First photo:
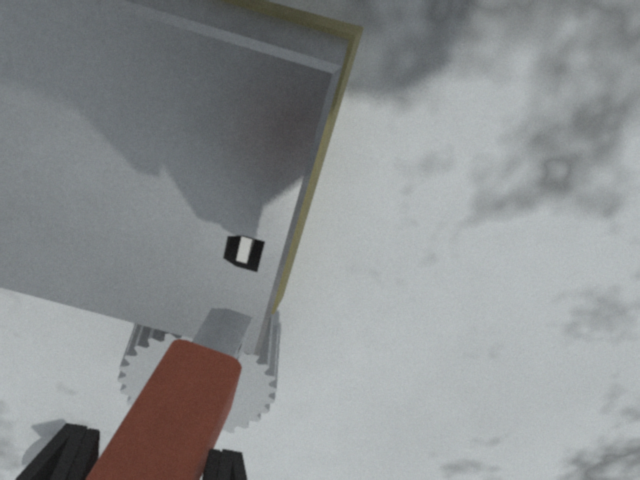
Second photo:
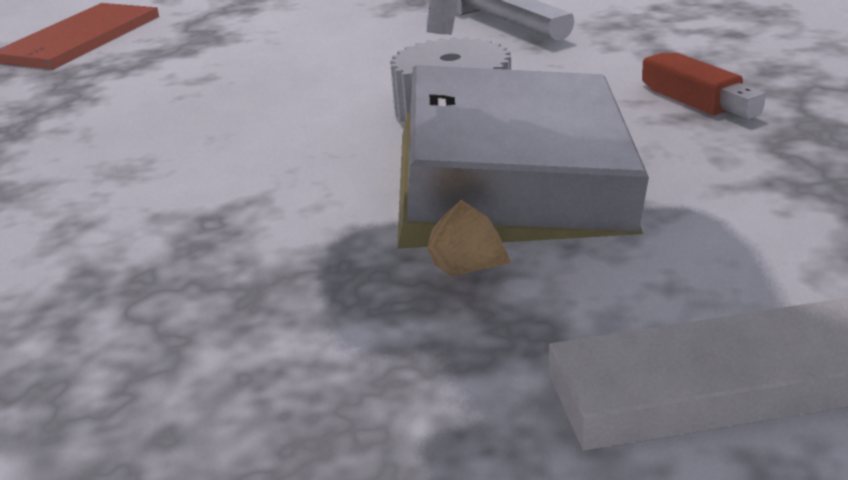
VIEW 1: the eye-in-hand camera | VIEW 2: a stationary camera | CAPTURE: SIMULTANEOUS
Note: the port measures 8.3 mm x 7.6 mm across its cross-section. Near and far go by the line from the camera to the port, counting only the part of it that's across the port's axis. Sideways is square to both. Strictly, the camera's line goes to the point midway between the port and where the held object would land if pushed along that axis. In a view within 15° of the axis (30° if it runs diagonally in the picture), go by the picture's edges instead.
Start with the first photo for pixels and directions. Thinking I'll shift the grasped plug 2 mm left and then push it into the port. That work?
Not yet. Swing the grasped plug's tail end 6° right, pivoting on its tip. Then make that move, and guide it straight in.
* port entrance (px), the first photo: (243, 252)
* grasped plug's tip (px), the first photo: (229, 325)
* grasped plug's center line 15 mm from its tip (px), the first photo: (196, 388)
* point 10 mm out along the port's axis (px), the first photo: (231, 282)
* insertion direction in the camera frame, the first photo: [0.10, -0.56, 0.82]
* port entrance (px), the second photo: (442, 100)
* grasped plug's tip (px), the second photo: (438, 29)
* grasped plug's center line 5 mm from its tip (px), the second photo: (441, 12)
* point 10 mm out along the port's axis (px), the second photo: (444, 68)
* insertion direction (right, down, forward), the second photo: [-0.05, 0.86, 0.50]
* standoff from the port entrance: 21 mm
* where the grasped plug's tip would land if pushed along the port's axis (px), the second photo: (434, 99)
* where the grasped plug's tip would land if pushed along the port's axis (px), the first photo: (253, 255)

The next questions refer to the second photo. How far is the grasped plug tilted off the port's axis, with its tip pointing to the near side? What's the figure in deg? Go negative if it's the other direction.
0
